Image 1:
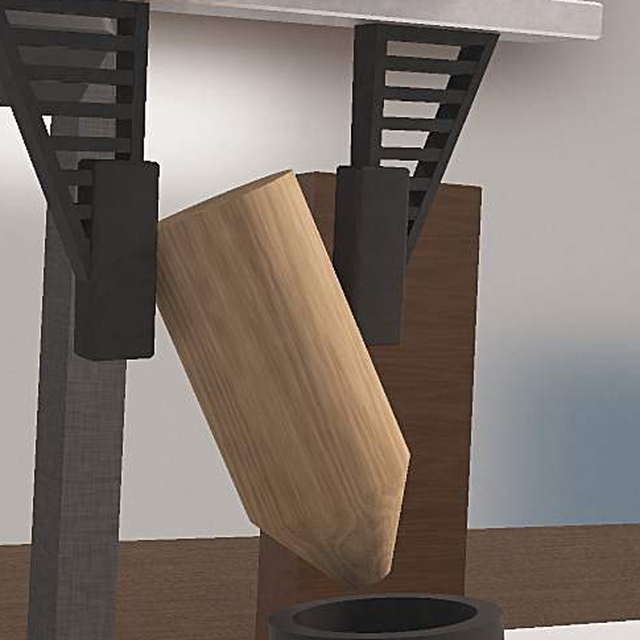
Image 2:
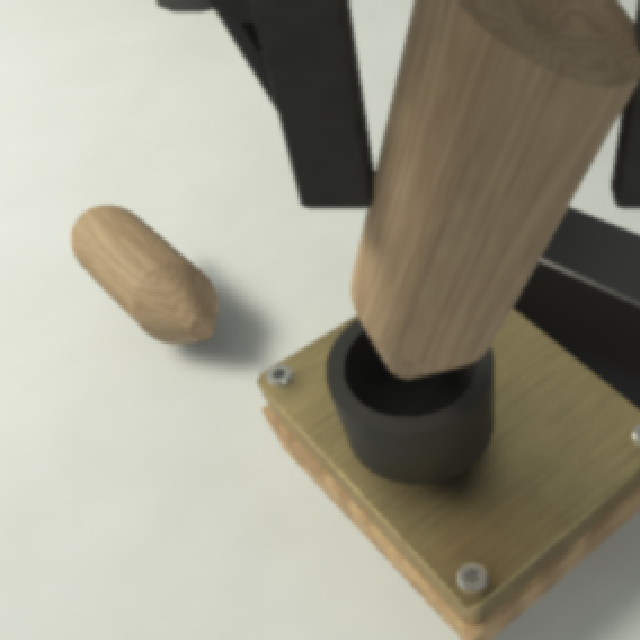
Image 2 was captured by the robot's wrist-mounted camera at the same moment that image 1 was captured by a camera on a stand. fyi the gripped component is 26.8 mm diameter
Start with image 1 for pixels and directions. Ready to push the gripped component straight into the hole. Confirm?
No. Swing the gripped component's rear end 19 degrees right and 12 degrees away from the camera, pivoting on its leading end. Move the gripped component 2 mm right and 4 mm towards the camera. Then guide it straight in.
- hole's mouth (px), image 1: [384, 614]
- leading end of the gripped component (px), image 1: [367, 577]
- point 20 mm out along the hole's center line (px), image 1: [377, 483]
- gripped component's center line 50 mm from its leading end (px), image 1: [244, 284]
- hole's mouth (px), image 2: [410, 363]
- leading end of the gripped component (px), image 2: [404, 362]
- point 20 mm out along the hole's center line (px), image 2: [396, 285]
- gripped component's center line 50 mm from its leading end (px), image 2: [498, 117]
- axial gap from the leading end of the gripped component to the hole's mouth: 5 mm
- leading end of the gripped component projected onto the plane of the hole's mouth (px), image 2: [407, 380]
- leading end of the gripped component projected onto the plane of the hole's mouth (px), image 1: [369, 610]
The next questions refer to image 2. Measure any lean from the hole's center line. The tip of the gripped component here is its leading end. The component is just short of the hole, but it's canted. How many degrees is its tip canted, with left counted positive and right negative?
+21°
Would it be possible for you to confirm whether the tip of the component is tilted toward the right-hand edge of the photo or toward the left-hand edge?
It is tilted toward the left-hand edge.
